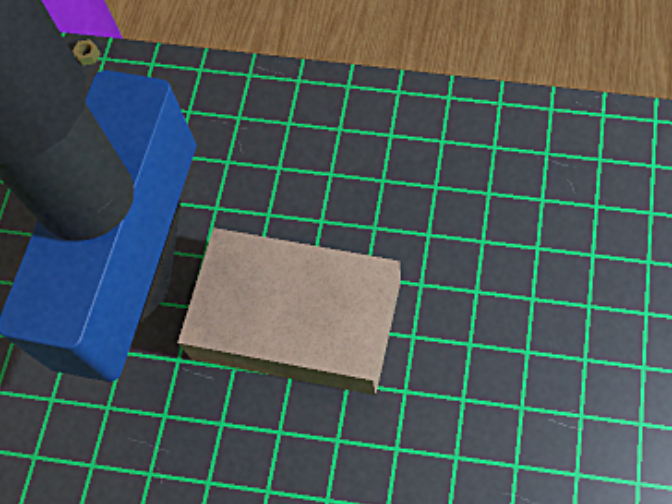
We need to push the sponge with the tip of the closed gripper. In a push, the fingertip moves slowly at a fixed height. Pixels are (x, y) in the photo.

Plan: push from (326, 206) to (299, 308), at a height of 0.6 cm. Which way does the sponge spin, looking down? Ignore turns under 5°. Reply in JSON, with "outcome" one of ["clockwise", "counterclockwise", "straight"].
{"outcome": "straight"}
